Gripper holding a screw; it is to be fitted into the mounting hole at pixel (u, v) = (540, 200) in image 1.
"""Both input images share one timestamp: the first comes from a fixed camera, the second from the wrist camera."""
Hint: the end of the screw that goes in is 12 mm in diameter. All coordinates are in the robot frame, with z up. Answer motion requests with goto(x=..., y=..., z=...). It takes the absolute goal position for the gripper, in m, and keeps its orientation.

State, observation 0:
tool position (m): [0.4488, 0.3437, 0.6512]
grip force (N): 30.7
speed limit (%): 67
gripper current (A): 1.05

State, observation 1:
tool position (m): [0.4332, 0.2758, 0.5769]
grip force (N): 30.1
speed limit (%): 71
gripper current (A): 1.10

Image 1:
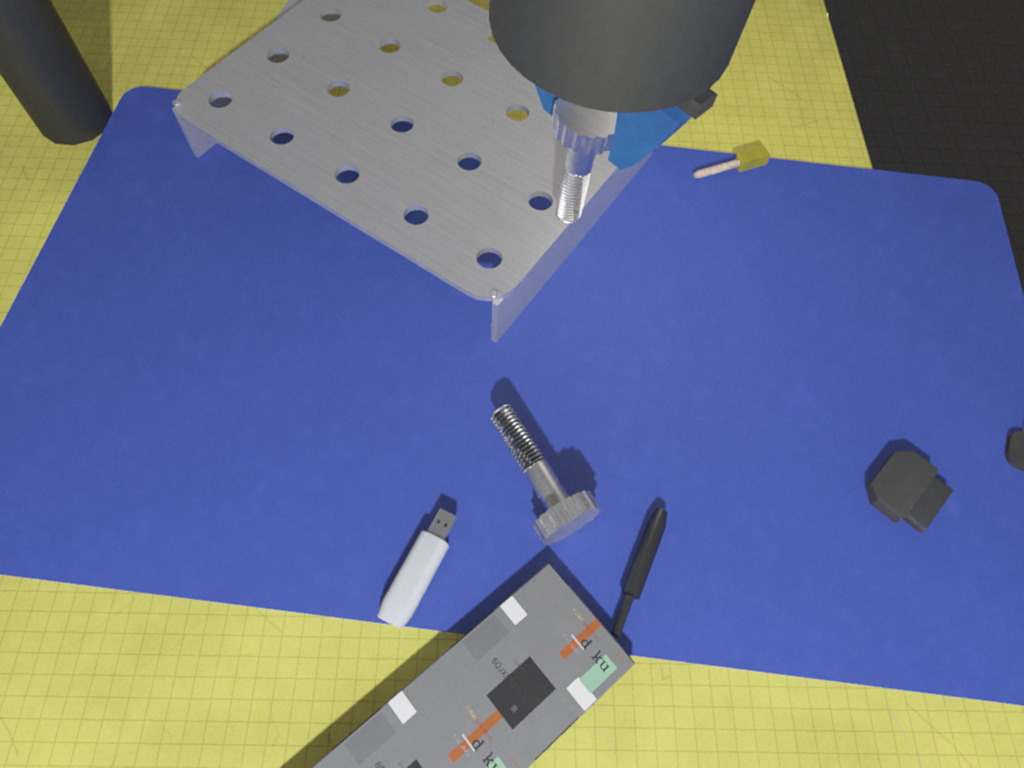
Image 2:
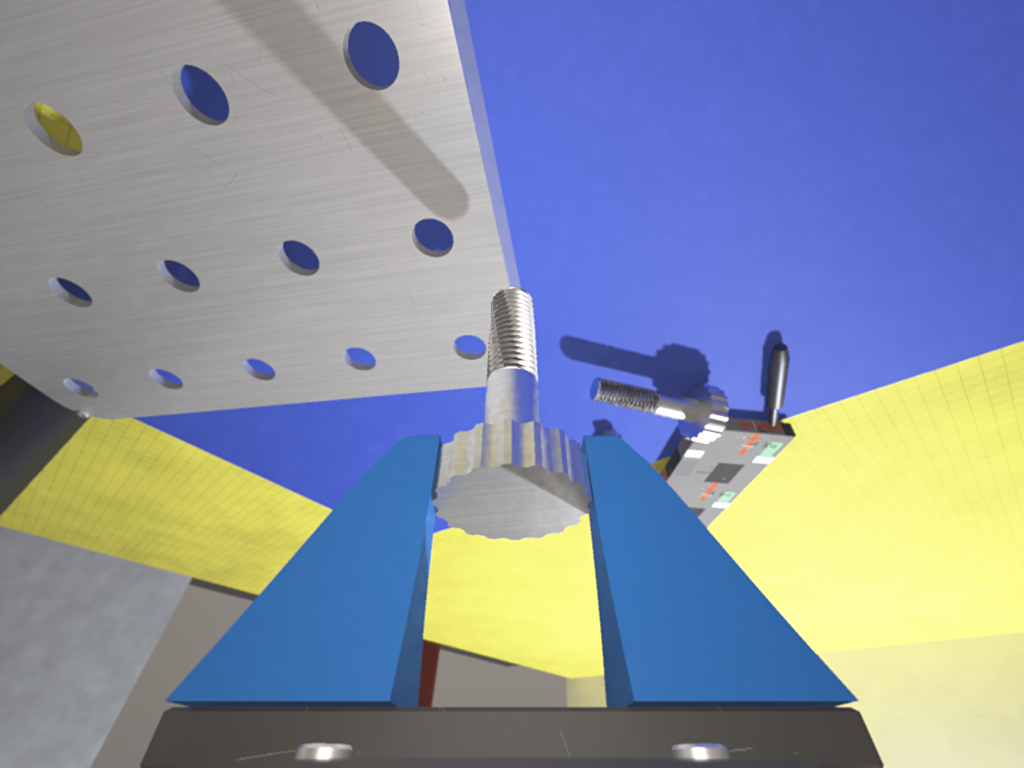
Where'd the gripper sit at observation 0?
[0.4488, 0.3437, 0.6512]
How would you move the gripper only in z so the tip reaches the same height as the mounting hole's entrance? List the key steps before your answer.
Now at [0.4332, 0.2758, 0.5769]
Move by [0.0000, 0.0000, -0.0183]
x: 0.4332 + 0.0000 = 0.4332
y: 0.2758 + 0.0000 = 0.2758
z: 0.5769 - 0.0183 = 0.5586
So: goto(x=0.4332, y=0.2758, z=0.5586)
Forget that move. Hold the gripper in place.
goto(x=0.4332, y=0.2758, z=0.5769)
